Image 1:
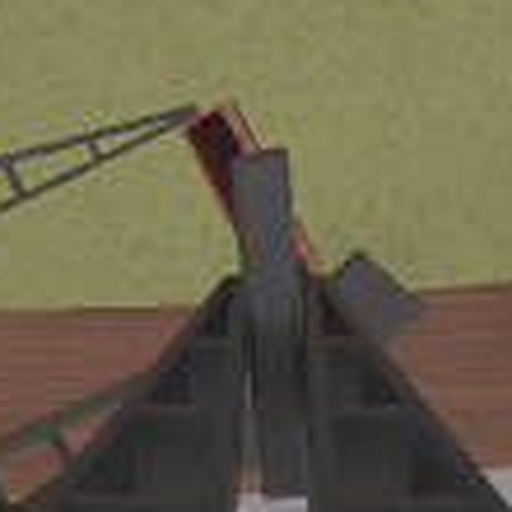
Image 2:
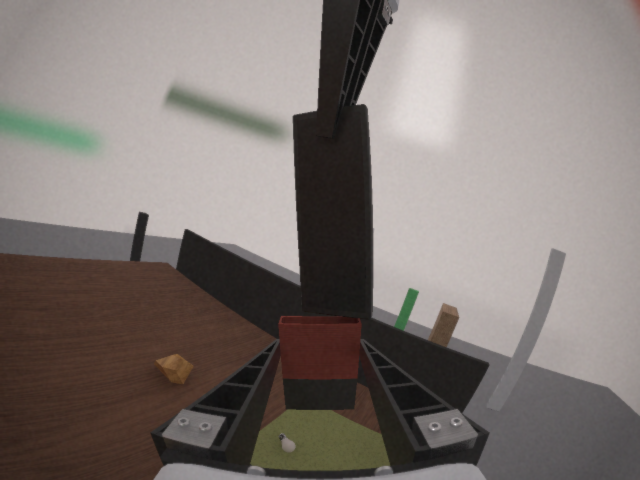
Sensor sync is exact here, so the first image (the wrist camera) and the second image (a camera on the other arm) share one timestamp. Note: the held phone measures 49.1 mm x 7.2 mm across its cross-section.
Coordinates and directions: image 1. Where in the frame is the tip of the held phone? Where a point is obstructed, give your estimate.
[282, 246]
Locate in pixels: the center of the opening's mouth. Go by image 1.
[251, 210]
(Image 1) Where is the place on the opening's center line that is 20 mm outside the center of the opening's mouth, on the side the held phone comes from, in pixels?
[249, 219]
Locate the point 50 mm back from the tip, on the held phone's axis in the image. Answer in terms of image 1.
[280, 268]
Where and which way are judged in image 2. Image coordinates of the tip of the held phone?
[336, 314]
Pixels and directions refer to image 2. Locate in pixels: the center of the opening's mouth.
[320, 320]
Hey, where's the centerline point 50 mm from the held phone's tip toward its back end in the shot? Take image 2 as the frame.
[334, 242]
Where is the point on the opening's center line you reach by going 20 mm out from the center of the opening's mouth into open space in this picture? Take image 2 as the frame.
[320, 293]
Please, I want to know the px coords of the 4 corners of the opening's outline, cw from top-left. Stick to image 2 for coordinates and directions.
[282, 316], [357, 316], [359, 323], [280, 323]
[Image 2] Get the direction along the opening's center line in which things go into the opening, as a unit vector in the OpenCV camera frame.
[0.00, 0.99, 0.16]
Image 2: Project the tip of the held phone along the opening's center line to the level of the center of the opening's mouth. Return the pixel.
[336, 318]
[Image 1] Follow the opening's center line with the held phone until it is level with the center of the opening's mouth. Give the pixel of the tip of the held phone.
[282, 245]
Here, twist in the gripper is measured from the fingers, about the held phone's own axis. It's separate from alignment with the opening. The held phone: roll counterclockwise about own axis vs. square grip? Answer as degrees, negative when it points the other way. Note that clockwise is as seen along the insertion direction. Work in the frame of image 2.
6
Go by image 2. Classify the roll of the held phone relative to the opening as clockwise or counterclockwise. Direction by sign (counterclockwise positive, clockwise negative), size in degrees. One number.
-22
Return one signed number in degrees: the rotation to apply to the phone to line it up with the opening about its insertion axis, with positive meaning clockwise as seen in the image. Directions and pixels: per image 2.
-22
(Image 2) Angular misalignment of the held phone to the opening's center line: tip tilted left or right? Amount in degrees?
Right, 2°
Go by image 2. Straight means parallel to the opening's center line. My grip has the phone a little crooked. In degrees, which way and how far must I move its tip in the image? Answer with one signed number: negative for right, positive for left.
2°
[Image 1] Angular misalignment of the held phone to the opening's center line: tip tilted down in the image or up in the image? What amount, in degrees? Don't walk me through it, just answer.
Down, 2°
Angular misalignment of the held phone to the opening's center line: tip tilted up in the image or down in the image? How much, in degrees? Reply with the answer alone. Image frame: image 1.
Down, 2°
